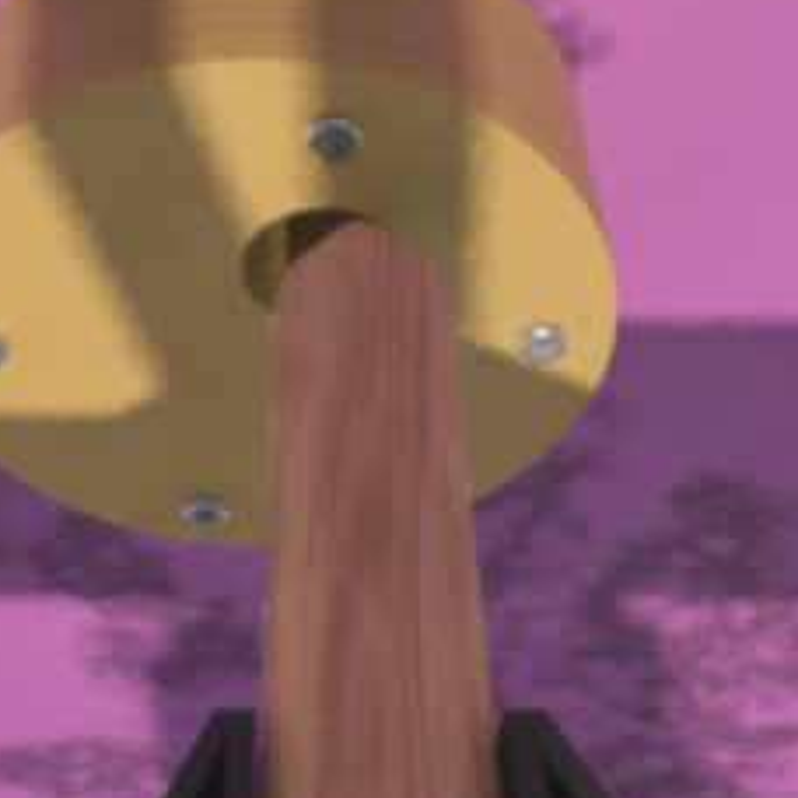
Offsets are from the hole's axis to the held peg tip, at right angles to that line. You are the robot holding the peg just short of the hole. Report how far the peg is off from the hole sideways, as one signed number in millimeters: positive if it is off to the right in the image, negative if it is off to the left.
+3.8 mm
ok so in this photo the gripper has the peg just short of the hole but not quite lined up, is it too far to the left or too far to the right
too far to the right
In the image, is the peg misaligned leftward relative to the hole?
No
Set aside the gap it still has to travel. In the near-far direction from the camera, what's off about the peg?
It's too near the camera.
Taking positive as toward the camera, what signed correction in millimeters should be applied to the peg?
-5.3 mm
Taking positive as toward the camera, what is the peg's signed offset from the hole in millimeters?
+5.3 mm
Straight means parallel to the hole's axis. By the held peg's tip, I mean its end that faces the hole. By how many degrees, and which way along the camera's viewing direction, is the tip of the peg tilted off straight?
5.8° away from the camera
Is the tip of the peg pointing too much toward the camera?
No
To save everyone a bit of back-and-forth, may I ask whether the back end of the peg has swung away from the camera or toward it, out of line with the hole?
Toward
